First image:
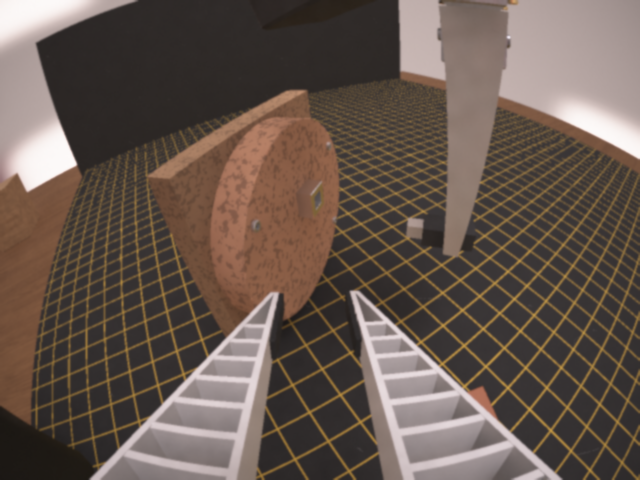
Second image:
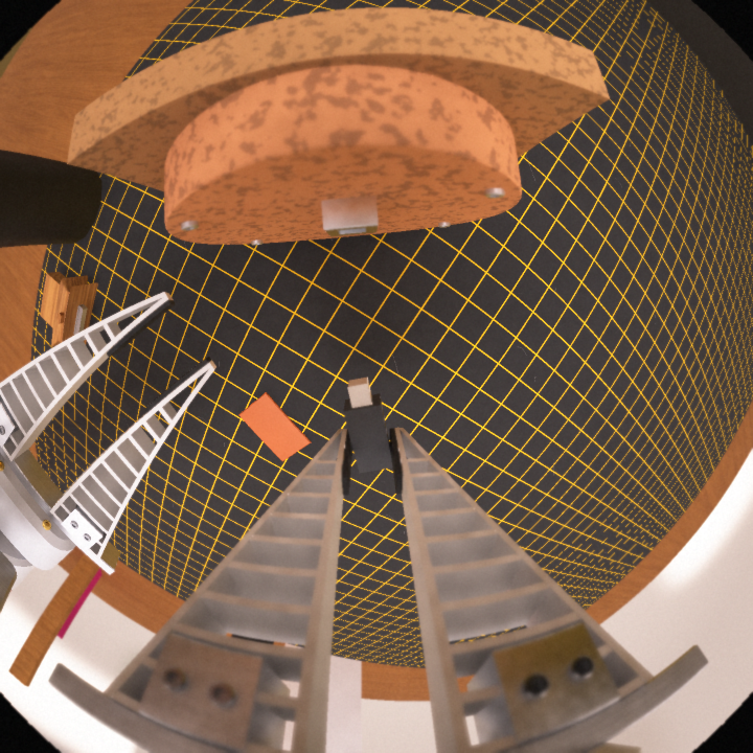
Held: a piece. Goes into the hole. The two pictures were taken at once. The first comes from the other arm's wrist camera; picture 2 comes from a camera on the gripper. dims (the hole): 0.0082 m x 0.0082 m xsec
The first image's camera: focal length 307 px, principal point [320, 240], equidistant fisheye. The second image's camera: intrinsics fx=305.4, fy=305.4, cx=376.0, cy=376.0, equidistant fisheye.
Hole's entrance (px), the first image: [318, 199]
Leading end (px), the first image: [407, 227]
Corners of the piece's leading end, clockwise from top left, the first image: [408, 217], [407, 226], [406, 237], [407, 228]
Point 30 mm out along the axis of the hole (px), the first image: [370, 207]
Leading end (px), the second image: [357, 381]
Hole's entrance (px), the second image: [352, 231]
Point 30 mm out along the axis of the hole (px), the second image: [360, 325]
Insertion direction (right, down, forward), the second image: [-0.08, -0.94, -0.32]
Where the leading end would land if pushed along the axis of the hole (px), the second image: [344, 234]
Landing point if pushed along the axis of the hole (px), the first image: [317, 211]
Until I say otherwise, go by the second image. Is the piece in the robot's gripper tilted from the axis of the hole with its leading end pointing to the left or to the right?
Left
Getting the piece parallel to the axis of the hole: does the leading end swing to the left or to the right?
Right
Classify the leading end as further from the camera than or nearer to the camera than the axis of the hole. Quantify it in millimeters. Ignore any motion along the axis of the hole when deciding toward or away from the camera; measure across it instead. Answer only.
6.3 mm further
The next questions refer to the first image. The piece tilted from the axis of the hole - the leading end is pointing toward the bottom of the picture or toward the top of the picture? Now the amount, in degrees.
3 degrees down
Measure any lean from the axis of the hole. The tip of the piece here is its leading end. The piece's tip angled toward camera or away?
toward
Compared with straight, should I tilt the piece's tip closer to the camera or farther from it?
Farther from the camera.
